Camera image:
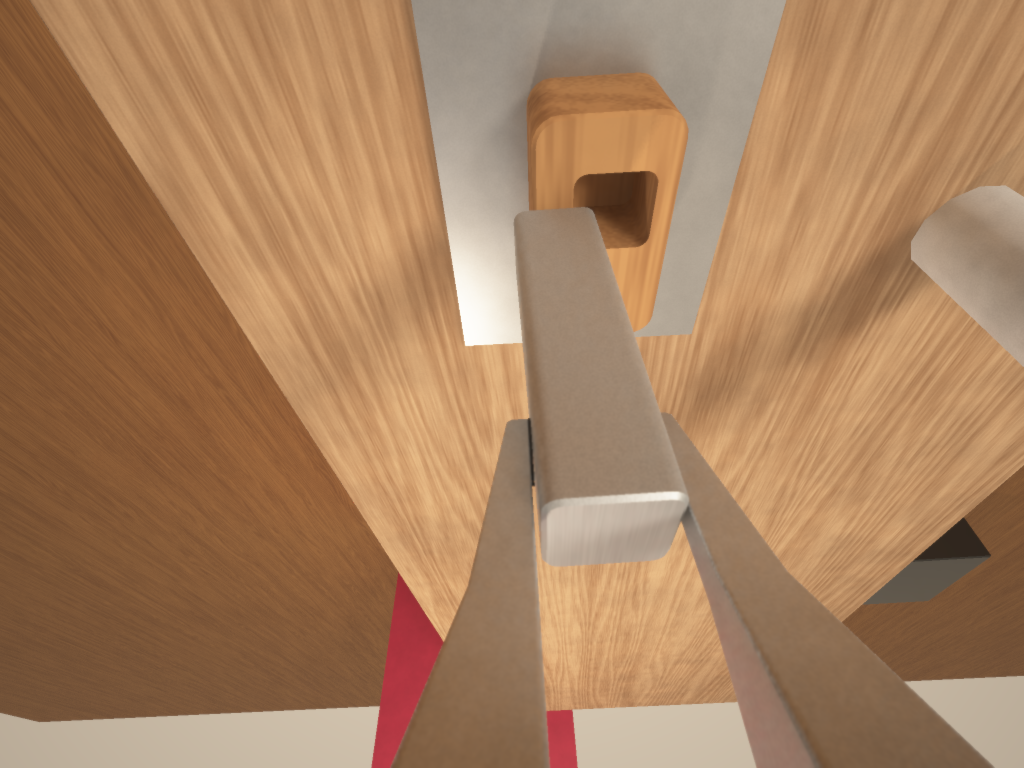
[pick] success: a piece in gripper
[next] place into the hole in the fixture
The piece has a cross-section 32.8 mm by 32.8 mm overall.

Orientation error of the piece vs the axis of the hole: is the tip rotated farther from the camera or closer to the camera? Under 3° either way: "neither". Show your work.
If it were straight, the piece would be seen about 31° from end-on
It's seen about 31° from end-on
Its back end leans 31 - 31 = 0°
Answer: neither
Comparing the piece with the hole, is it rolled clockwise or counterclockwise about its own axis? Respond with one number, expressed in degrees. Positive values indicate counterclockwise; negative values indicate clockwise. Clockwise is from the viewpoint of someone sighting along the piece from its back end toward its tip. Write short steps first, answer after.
Across its tip, its midline runs from (517, 246) to (589, 242)
Matched to the hole, that would run from (517, 246) to (589, 242)
So it's rolled about 0°
Answer: 0
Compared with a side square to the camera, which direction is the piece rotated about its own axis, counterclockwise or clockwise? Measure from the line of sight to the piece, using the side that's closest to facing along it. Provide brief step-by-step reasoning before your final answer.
Across its tip, its midline runs from (517, 246) to (589, 242)
Square to the camera, that would run from (518, 252) to (589, 236)
So it's rolled about 11° clockwise
Answer: Clockwise
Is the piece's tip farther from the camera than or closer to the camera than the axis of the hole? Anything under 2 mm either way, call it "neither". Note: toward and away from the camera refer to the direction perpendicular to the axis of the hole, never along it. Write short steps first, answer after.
Tip at (553, 244), hole at (613, 212)
Gap along the axis ≈ 9.9 mm
Pushed straight in, it lands at (551, 232)
Its miss has a component of 0.9 px farther from the camera
Scale that way ≈ 2.09 px/mm
Offset = 0.9 / 2.09 = 0.4 mm
Answer: neither
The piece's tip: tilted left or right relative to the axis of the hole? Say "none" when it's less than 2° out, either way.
none
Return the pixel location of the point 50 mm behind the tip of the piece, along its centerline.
(568, 318)
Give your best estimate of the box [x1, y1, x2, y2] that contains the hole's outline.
[570, 170, 660, 250]
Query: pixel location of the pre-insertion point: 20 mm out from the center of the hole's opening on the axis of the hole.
(621, 237)
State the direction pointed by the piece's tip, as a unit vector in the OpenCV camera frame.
[-0.04, -0.72, 0.69]
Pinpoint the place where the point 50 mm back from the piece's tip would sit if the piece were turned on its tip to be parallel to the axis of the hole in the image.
(564, 319)
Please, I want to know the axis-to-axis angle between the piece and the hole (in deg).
1°
